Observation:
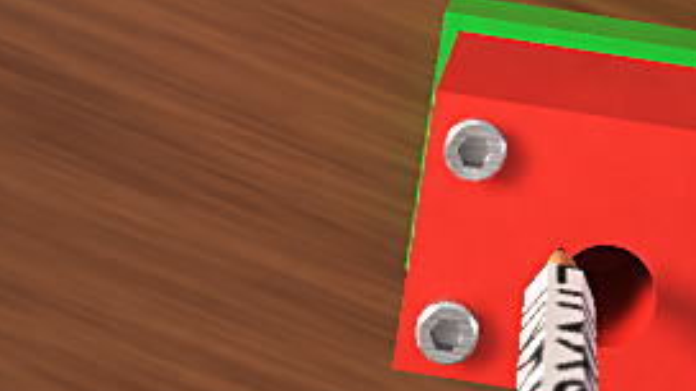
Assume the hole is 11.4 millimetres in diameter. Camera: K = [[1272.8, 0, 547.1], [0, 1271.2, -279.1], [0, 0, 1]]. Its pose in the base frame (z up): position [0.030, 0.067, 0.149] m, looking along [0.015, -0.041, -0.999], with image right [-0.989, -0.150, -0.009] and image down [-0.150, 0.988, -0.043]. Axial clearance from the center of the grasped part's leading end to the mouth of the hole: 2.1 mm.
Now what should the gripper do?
Tilt the grasped part's tail end 3 degrees nearer to the camera, pivoting on its leading end. Shift the grasped part 4.7 mm to the right and 6.1 mm further from the camera. Then guide it straight in.

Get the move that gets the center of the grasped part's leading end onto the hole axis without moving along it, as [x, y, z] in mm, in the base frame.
[-5.8, 5.0, 0.0]

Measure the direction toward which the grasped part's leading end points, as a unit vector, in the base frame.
[0.00, -0.06, -1.00]

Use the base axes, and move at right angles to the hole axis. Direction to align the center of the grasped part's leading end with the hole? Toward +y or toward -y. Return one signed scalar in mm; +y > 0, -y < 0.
5.0

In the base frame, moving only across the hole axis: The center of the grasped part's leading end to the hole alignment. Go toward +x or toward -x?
-x

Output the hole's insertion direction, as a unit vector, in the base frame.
[0.00, 0.00, -1.00]
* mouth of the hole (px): (605, 296)
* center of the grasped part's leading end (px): (560, 250)
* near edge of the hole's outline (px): (602, 244)
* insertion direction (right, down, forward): [0.01, 0.04, 1.00]
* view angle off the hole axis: 22 degrees
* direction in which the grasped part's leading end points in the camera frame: [0.02, -0.01, 1.00]
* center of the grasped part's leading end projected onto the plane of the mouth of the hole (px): (560, 243)
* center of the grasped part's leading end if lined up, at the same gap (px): (605, 304)
